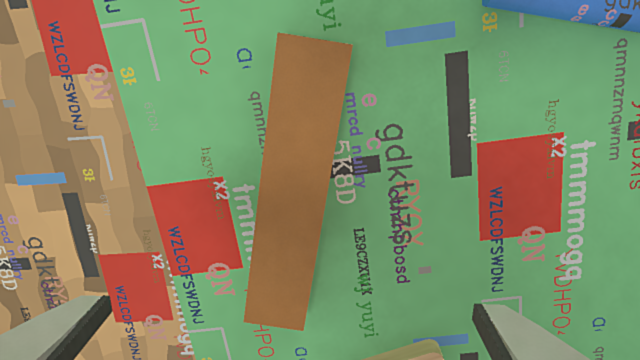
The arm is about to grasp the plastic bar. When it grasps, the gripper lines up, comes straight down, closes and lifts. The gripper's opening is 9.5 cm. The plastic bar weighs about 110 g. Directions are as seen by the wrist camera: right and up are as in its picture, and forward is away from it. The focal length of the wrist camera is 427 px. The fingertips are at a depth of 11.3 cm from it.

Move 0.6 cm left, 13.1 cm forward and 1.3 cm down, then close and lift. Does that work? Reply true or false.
true

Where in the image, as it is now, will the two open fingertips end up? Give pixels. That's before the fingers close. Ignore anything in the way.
(212, 259) and (378, 262)

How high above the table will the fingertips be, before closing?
0.7 cm

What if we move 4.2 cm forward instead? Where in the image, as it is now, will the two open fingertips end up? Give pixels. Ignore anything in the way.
(168, 269) and (430, 274)

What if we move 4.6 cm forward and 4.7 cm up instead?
(172, 141) and (427, 144)

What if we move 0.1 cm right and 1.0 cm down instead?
(114, 339) and (474, 347)

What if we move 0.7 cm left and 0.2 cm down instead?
(84, 310) and (443, 318)
